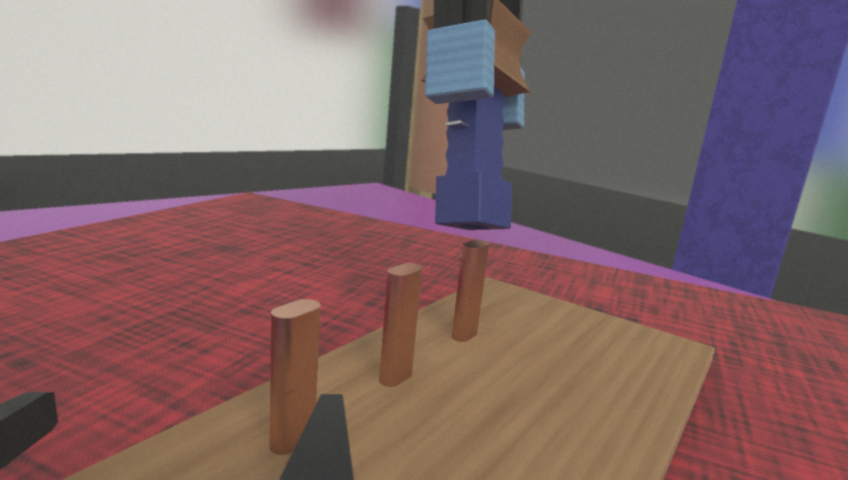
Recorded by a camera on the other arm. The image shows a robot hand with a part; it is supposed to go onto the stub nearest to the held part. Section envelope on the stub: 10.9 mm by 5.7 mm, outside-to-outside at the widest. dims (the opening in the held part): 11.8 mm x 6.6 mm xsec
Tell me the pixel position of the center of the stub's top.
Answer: [476, 243]

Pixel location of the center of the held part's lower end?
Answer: [473, 226]

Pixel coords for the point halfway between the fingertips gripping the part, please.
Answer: [478, 113]

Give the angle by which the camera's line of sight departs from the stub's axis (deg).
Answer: 74°

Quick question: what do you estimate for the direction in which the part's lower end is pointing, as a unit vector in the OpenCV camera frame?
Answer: [-0.03, 1.00, -0.06]

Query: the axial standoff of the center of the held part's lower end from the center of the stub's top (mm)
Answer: 6 mm

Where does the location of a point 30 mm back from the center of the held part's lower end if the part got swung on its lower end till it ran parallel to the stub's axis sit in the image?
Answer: [486, 125]

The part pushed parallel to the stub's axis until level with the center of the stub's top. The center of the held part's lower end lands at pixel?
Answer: [471, 244]

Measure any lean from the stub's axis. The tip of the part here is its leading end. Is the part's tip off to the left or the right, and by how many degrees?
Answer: The right, 6°

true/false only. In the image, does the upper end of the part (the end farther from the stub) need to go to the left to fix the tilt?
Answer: false

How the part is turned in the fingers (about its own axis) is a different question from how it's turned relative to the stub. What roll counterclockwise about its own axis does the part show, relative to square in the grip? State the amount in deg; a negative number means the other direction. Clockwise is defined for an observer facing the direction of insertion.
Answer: -10

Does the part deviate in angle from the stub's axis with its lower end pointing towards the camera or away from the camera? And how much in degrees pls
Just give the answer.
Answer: Towards, 20°

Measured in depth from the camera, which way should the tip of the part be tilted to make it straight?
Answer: Away from the camera

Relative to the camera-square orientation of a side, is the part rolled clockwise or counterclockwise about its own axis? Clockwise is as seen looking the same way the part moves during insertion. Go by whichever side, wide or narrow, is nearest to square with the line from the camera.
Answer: Clockwise

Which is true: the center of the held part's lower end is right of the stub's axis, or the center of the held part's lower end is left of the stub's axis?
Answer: Left

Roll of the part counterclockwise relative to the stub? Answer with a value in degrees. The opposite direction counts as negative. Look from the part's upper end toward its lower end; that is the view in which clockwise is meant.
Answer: -1
